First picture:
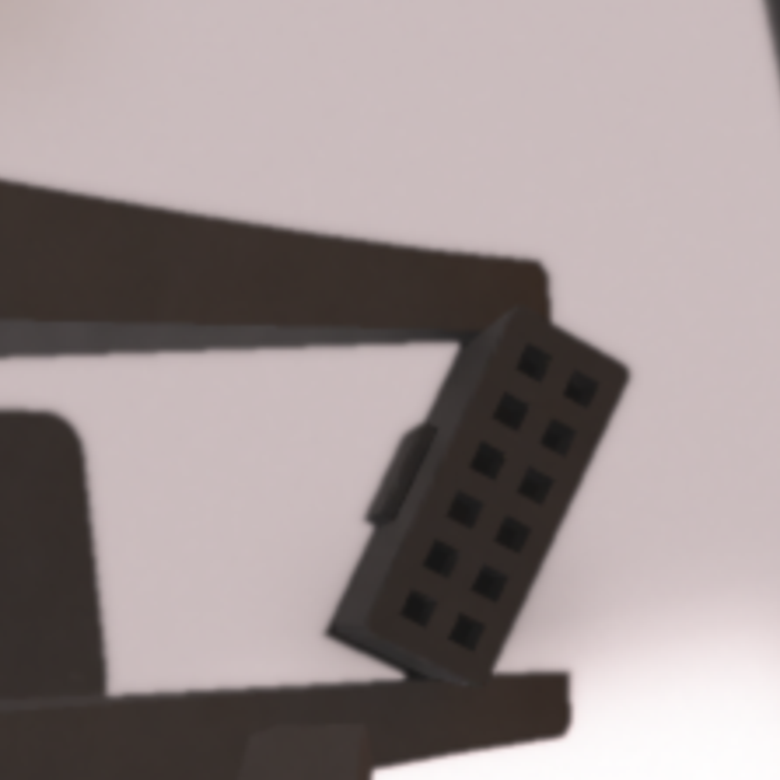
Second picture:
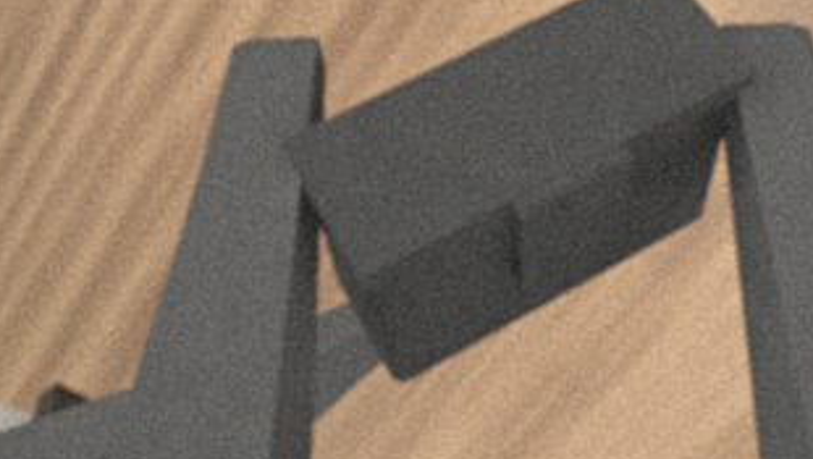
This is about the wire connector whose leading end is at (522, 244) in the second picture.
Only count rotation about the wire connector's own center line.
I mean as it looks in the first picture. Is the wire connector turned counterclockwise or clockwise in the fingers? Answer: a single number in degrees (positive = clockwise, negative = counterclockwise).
+29.1
